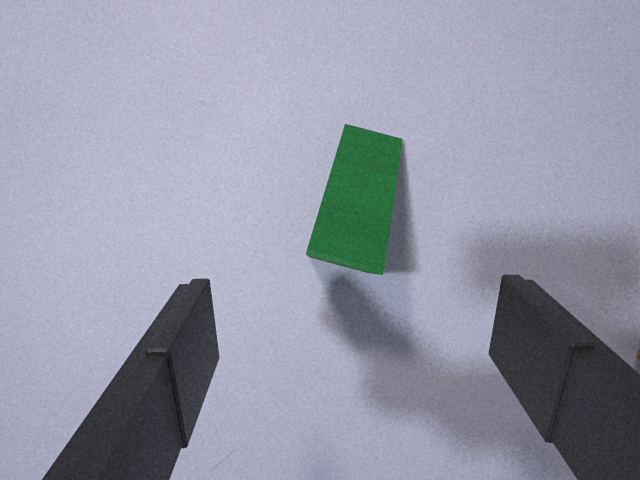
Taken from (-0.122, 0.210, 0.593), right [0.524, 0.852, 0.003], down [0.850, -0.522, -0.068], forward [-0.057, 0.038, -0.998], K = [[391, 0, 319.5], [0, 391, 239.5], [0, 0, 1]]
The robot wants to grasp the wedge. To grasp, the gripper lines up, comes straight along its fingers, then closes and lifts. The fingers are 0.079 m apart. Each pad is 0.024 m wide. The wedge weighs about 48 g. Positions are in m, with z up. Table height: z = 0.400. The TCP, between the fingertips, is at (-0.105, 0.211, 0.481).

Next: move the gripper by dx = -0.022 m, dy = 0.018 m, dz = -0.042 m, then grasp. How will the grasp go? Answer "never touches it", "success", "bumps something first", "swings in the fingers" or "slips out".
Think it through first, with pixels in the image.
Open fingertips: (254, 234) and (454, 231)
Their height above the table: 0.040 m
Way in: clear.
The fingers overlap it by 0.015 m from their tips.
Width at the pads: 0.031 m
Once gripped, the pads press on it about 5° from head-on.
Weight: about 48 g
Center of mass: (353, 213)
The pads can hold that.
Answer: success

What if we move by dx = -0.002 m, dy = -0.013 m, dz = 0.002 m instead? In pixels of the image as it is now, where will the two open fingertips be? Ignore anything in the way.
(171, 339) and (455, 335)

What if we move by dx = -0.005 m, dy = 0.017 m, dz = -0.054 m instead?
(278, 271) and (464, 269)

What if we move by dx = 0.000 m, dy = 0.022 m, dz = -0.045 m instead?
(292, 275) and (490, 272)
